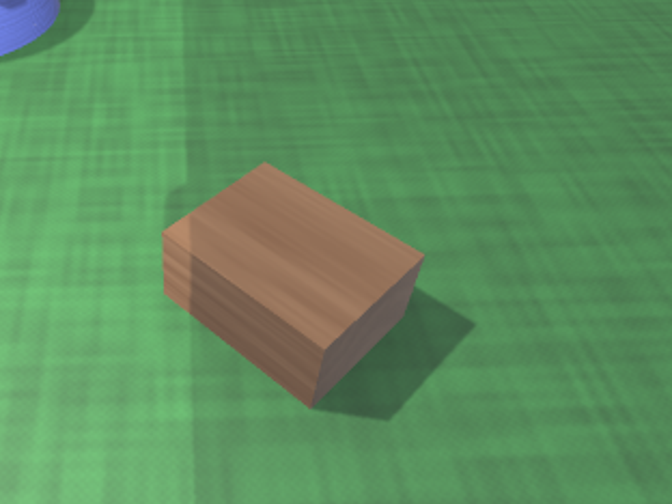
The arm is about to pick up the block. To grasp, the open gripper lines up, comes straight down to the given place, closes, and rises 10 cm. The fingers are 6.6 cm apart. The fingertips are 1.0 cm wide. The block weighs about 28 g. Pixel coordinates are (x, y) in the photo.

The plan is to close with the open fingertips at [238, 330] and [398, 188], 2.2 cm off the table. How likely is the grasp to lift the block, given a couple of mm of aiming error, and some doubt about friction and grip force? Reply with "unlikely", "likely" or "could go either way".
could go either way
